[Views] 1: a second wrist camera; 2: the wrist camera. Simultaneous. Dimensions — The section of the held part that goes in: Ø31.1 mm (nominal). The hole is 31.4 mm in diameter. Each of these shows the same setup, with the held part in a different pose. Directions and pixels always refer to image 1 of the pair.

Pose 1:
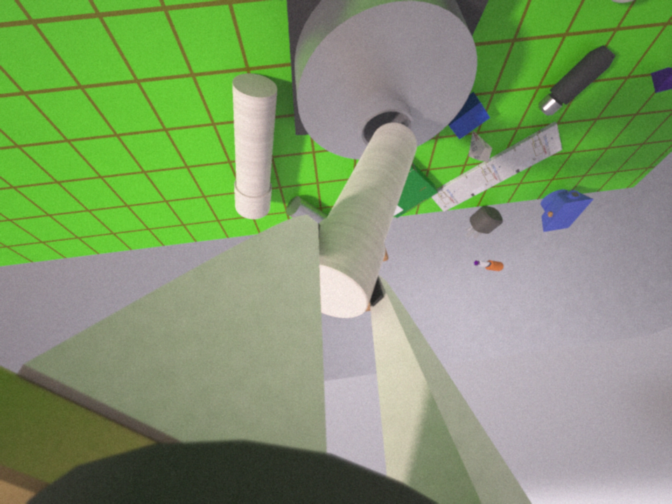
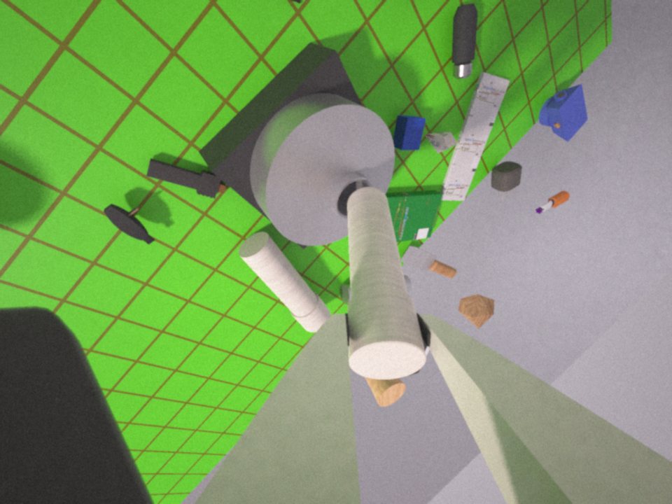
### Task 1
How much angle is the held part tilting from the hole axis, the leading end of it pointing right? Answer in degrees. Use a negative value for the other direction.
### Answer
18
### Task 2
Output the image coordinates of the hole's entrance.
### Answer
[386, 131]

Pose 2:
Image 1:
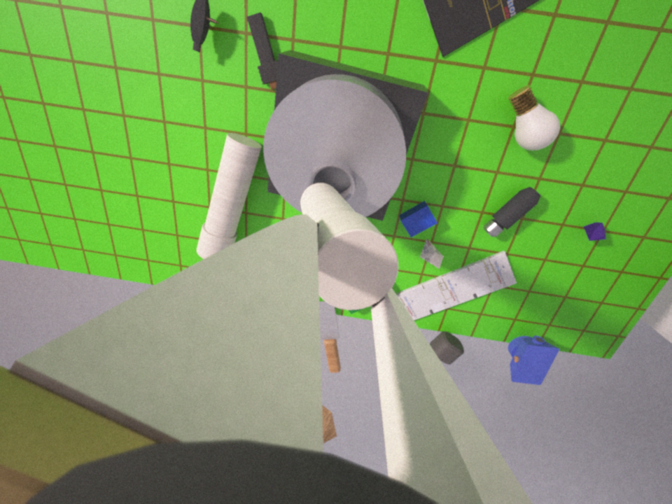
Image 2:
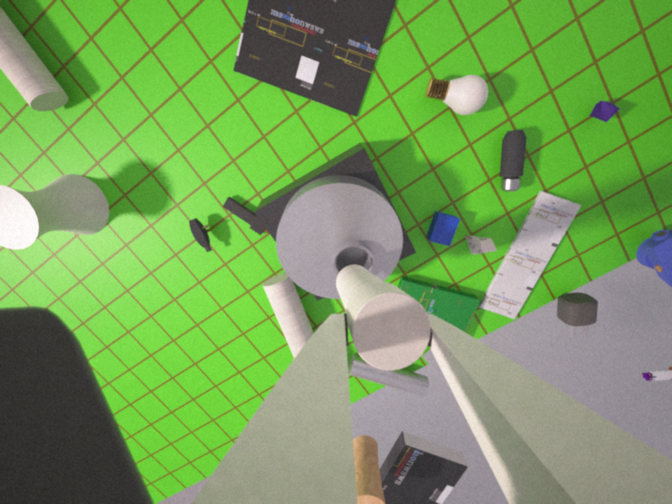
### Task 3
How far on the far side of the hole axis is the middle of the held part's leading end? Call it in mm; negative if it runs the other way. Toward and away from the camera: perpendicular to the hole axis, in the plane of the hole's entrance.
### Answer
8.1
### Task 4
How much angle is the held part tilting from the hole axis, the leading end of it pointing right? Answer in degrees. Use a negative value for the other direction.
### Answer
-10
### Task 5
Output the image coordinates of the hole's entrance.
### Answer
[331, 187]

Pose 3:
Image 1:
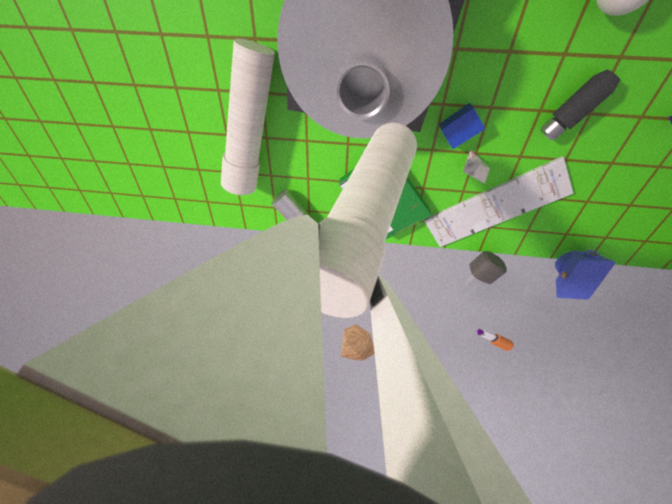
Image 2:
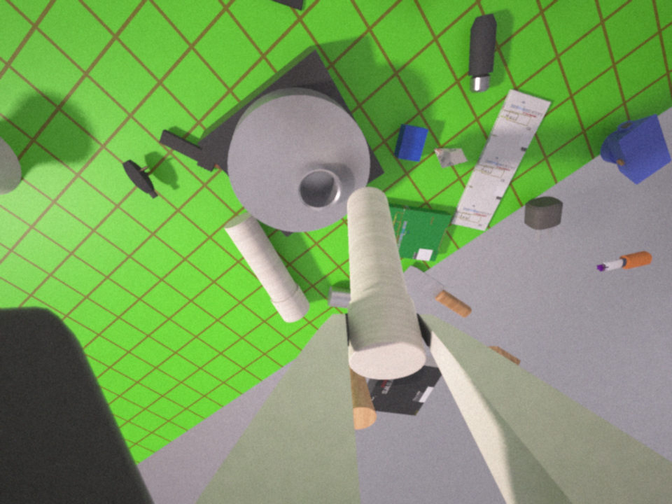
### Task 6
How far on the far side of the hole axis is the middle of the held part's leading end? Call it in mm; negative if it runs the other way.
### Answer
21.7
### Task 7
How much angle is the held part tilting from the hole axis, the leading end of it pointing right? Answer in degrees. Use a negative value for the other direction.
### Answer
12
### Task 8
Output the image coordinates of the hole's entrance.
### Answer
[361, 93]

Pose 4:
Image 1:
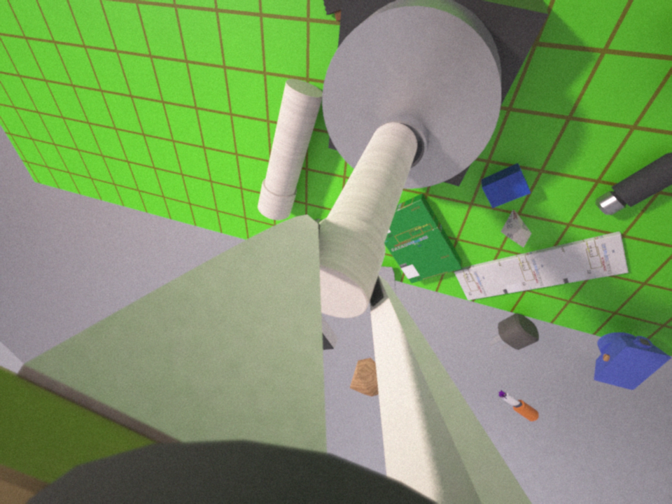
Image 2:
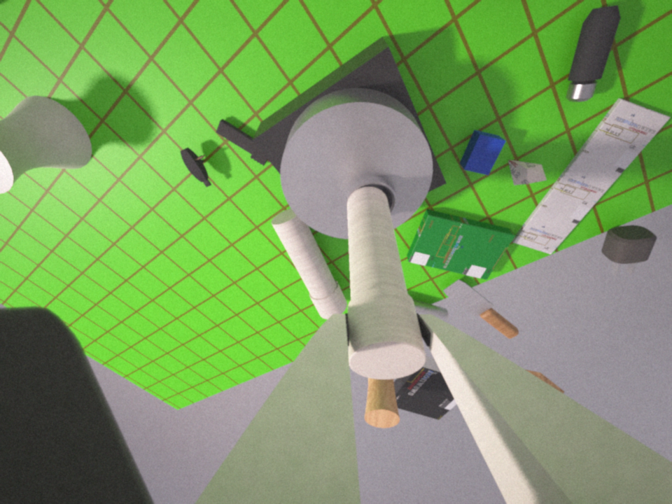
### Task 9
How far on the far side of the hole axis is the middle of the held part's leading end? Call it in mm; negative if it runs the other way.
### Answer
-0.9
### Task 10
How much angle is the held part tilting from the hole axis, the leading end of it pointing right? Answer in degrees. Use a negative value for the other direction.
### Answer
0
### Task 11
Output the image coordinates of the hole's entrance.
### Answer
[398, 148]

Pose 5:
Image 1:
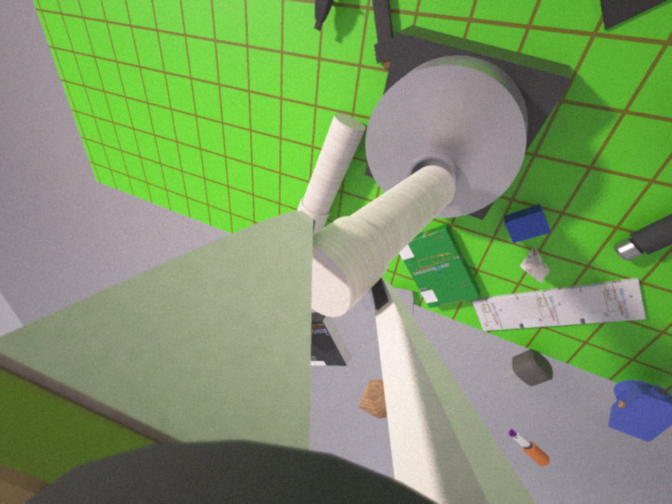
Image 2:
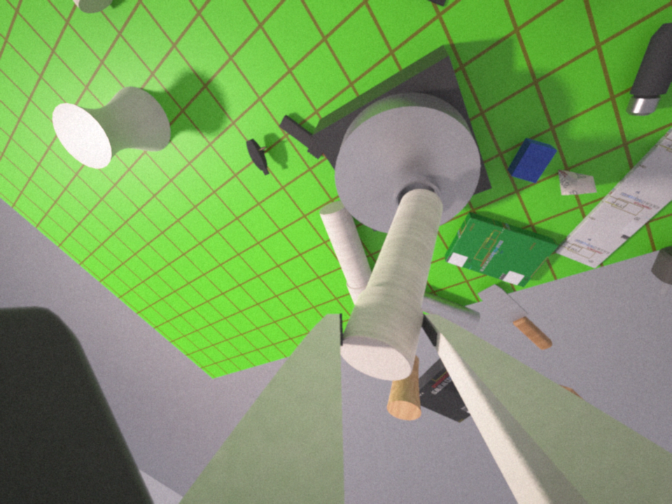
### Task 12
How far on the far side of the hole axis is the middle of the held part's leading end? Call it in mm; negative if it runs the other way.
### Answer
-8.0
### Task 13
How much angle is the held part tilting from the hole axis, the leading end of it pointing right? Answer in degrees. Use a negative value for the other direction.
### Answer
12
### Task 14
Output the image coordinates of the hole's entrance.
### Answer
[429, 180]

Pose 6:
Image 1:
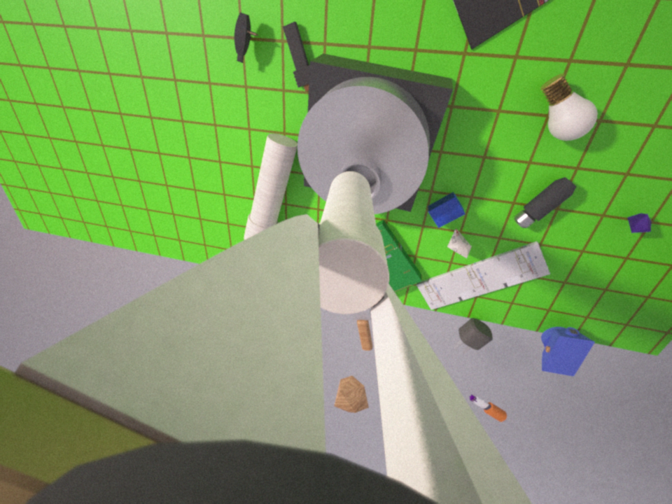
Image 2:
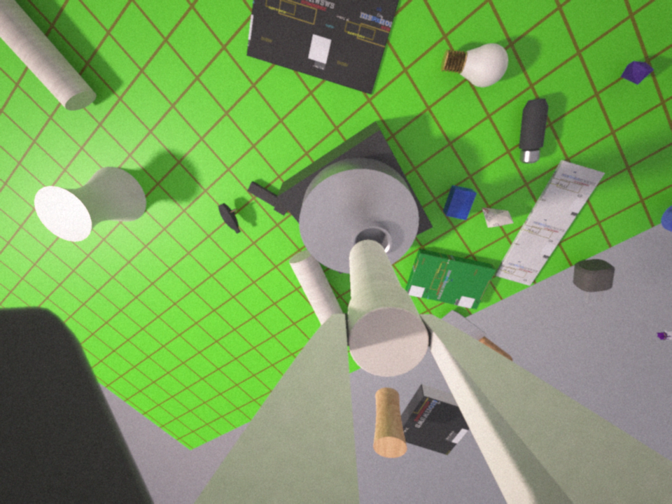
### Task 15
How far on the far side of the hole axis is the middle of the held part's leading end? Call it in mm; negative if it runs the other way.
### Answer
-10.7
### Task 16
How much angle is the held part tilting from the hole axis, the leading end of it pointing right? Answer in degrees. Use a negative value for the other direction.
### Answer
-6
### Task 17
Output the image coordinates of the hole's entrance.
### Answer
[358, 183]
